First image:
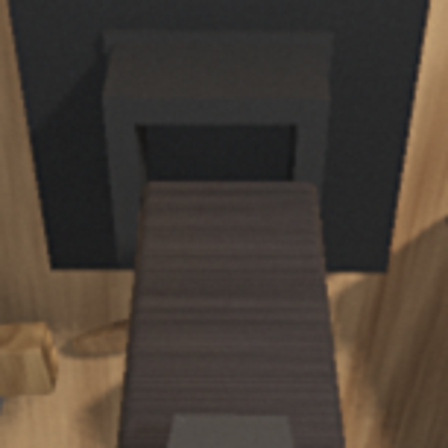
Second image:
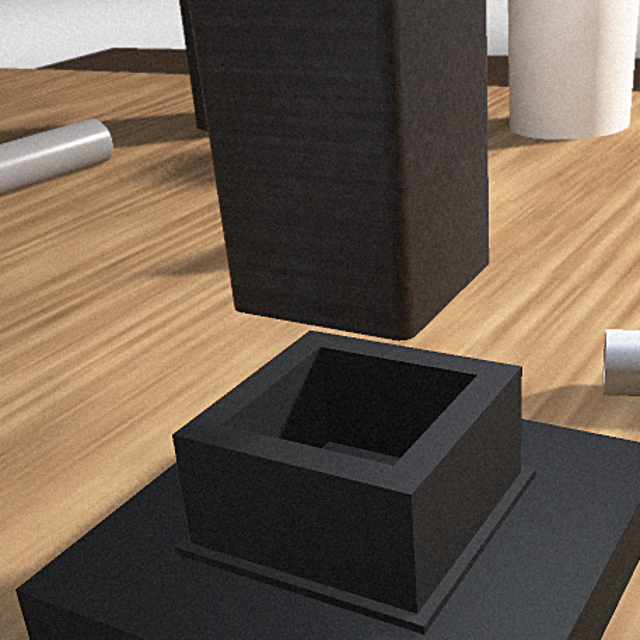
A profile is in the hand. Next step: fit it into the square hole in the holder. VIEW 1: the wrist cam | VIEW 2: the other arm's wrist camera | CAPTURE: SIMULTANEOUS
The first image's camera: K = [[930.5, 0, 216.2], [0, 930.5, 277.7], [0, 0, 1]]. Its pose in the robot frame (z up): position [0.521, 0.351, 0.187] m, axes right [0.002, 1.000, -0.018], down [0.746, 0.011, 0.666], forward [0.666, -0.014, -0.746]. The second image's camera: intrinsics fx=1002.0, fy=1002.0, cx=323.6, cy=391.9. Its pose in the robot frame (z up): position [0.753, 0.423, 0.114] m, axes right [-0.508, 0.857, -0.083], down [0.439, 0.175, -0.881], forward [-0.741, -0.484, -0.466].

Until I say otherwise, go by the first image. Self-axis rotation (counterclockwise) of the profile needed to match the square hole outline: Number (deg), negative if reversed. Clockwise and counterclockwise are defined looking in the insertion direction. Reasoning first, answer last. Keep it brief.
Across its tip, its midline runs from (145, 247) to (311, 247)
Matched to the square hole, that would run from (145, 247) to (311, 247)
So it's rolled about 0°
Answer: 0
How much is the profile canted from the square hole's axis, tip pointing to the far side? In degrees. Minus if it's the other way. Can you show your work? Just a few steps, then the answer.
If it were straight, the profile would be seen about 40° from end-on
It's seen about 42° from end-on
Its tail end leans 42 - 40 = 2° to the far side, so its tip points to the near side
Answer: -2
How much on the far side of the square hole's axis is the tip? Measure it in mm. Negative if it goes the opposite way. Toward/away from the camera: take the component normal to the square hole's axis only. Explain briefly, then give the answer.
The first image: tip at (228, 247), square hole at (216, 190)
The second image: tip at (364, 284), square hole at (352, 399)
Let g be the gap along the axis, d the offset away from the first image's camera, and s the offset to the right in the first image
s ≈ 2.6 mm
In the first image it looks 10.2 mm out along the axis: 0.59 g + 0.81 d - 0.01 s = 10.2
In the second image it looks 17.4 mm out along the axis: 0.88 g - 0.4 d - 0.25 s = 17.4
Solving: g = 19.7 mm, d = -1.7 mm
Answer: -1.7
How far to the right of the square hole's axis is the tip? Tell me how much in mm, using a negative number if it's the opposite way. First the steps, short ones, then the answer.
Tip at (228, 247), square hole at (216, 190)
Gap along the axis ≈ 19.7 mm
Pushed straight in, it lands at (229, 183)
Its miss has a component of 13.1 px right
Scale that way ≈ 5.06 px/mm
Offset = 13.1 / 5.06 = 2.6 mm
Answer: 2.6
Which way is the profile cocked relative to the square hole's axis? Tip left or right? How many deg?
left, 1 deg
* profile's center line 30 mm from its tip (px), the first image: (229, 374)
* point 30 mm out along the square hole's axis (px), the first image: (213, 292)
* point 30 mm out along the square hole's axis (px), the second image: (338, 221)
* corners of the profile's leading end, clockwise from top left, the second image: (228, 310), (329, 238), (493, 259), (408, 342)
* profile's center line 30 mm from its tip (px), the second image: (348, 85)
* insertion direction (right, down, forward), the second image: [0.08, 0.88, 0.47]
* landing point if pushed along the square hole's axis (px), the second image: (372, 397)
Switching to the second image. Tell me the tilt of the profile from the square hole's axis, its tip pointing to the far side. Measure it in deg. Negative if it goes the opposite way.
2
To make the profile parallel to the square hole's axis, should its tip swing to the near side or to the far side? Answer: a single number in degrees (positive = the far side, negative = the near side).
-2
